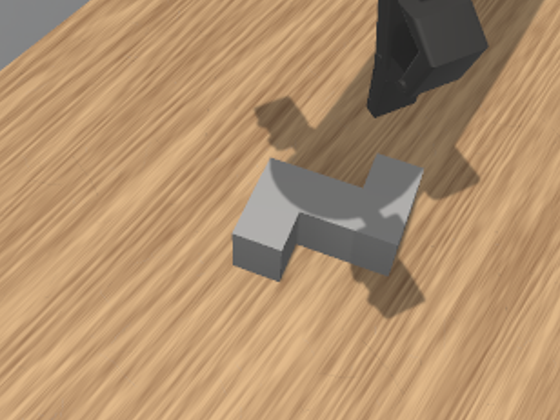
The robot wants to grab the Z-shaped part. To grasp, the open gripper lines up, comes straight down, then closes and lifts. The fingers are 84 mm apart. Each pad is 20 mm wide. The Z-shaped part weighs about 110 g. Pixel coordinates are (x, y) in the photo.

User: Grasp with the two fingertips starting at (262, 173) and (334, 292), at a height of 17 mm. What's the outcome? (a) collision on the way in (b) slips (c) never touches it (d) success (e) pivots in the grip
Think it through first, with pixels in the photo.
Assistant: Way in: clear.
The fingers overlap it by 17 mm from their tips.
Width at the pads: 52 mm
Once gripped, the pads press on it about 20° from head-on.
Weight: about 110 g
Center of mass: (328, 216), 24 mm horizontally from the middle of where it's gripped
The pads can hold that.
Answer: d
